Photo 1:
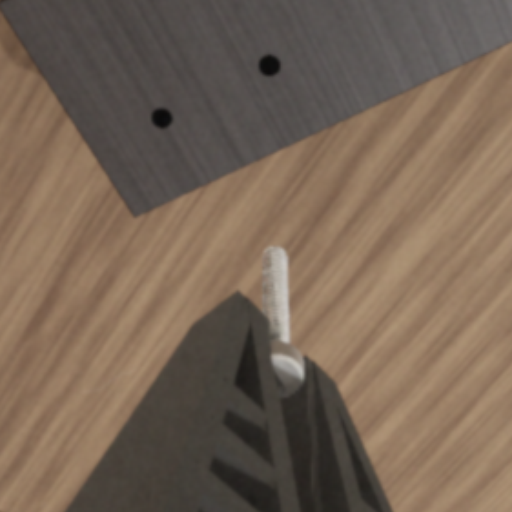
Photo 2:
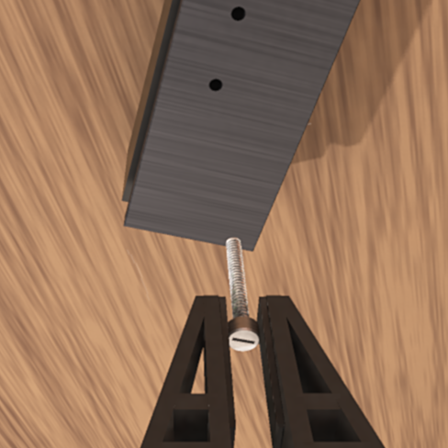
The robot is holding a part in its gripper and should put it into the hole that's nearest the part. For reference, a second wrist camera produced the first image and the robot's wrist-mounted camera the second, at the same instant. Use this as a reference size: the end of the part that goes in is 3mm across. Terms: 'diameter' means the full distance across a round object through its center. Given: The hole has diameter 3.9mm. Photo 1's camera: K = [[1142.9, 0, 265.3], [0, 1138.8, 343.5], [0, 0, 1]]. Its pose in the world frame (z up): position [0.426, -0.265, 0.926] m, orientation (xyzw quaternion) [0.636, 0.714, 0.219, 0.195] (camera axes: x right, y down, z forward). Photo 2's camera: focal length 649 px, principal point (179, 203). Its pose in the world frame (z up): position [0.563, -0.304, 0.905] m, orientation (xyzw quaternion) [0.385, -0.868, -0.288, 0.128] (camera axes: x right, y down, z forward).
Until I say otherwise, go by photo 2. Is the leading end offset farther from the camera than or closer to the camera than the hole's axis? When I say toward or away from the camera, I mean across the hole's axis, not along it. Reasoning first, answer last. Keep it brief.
Photo 2: leading end at (233, 242), hole at (215, 85)
Photo 1: leading end at (274, 256), hole at (269, 65)
Let g be the gap along the axis, d the offset away from photo 2's camera, and s the offset to the right in photo 2
s ≈ 0.4 mm
In photo 2 it looks 31.1 mm out along the axis: 0.45 g + 0.9 d = 31.1
In photo 1 it looks 22.5 mm out along the axis: 0.35 g - 0.7 d - 0.63 s = 22.5
Solving: g = 67.1 mm, d = 1.0 mm
Answer: farther
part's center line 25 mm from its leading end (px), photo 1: (276, 376)
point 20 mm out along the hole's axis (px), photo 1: (269, 111)
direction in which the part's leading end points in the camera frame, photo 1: [0.00, -0.56, 0.83]
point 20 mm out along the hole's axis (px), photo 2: (219, 120)
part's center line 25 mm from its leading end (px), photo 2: (243, 338)
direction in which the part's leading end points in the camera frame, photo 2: [0.00, -0.60, 0.80]
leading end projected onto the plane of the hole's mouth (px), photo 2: (217, 88)
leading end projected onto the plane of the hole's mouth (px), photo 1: (272, 59)
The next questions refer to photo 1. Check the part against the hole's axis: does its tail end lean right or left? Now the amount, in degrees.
0°
